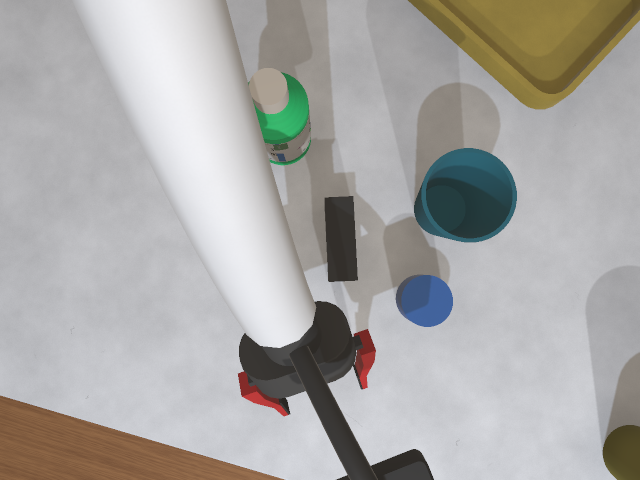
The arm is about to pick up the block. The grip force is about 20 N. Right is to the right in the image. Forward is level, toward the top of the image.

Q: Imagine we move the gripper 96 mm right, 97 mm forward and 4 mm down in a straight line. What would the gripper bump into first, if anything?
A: The plastic cylinder
